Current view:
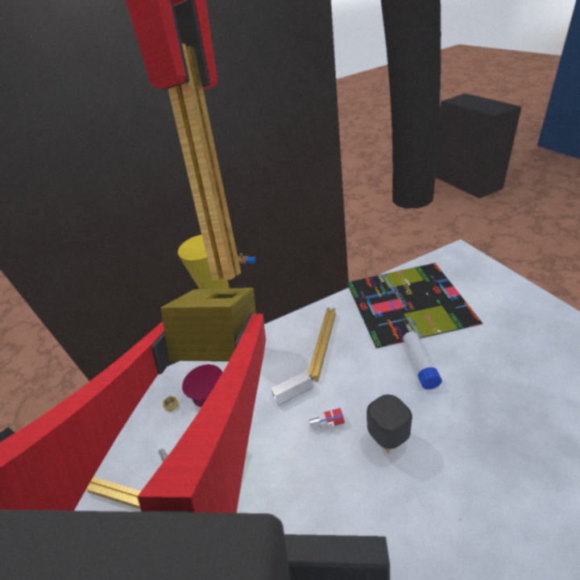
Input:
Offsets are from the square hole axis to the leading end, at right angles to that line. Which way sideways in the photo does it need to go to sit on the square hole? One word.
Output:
left

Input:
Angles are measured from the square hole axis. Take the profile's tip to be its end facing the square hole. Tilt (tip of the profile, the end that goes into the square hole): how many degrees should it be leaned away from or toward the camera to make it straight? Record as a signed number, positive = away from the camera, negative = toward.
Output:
-4°

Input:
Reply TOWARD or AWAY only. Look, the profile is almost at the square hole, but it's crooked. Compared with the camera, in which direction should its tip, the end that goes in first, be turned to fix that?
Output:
TOWARD

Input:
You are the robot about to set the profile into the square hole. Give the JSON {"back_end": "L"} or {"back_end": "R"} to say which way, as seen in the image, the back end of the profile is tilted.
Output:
{"back_end": "L"}

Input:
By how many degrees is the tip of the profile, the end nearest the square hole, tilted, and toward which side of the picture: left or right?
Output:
6° to the right

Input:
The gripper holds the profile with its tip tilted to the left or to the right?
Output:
The tip is tilted to the right.
